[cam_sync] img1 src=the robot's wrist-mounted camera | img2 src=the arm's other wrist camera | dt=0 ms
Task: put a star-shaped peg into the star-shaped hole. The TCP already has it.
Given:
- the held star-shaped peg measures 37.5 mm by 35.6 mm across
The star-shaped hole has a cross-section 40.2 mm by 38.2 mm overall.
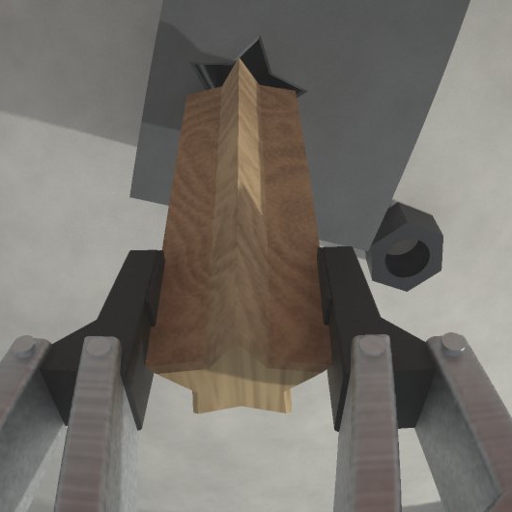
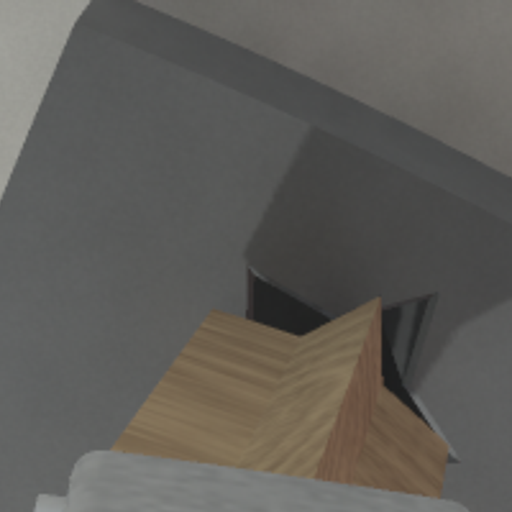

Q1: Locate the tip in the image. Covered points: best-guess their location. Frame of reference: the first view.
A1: [241, 105]

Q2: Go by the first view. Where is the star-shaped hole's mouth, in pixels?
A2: [244, 94]

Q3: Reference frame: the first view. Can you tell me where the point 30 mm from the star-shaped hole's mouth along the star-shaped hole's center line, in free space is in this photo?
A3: [243, 122]

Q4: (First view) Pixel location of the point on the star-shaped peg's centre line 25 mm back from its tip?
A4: [242, 145]

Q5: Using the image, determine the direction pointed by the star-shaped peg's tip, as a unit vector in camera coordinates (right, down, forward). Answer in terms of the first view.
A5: [0.04, -0.75, 0.66]

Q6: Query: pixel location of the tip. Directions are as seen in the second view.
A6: [312, 407]

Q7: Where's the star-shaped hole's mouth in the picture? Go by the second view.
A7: [324, 399]

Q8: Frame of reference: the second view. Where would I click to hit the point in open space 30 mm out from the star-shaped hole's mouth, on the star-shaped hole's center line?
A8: [342, 494]

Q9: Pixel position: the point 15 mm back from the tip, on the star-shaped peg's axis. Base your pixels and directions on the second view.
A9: [295, 449]

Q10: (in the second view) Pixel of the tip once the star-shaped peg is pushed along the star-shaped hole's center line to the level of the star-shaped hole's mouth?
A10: [309, 390]

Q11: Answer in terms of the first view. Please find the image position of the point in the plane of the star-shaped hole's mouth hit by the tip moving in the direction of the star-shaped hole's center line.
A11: [242, 100]

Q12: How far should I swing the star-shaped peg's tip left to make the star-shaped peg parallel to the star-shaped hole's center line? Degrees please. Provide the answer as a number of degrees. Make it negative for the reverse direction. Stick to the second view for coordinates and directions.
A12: 12

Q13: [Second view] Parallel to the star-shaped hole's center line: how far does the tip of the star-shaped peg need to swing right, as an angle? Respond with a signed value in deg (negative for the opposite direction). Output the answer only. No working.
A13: -12

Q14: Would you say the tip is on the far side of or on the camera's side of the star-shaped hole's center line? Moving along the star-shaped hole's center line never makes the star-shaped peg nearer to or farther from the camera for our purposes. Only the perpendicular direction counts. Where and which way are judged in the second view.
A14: camera's side

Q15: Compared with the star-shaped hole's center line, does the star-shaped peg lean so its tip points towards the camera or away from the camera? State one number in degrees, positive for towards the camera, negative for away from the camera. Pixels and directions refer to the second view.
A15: -4

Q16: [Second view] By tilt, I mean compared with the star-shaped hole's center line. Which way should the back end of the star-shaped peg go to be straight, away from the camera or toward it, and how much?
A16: Away from the camera, 4 degrees.

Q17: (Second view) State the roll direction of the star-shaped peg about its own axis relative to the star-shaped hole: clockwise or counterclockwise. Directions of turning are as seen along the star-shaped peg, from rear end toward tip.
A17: counterclockwise

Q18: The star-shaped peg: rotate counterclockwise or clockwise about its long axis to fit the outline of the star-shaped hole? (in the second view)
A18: clockwise

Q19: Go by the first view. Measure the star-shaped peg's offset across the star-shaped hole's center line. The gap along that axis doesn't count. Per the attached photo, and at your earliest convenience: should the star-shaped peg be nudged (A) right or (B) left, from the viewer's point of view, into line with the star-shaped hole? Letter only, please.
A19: A

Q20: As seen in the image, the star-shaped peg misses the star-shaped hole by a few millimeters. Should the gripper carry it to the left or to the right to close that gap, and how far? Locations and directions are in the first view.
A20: To the right, 0.7 mm
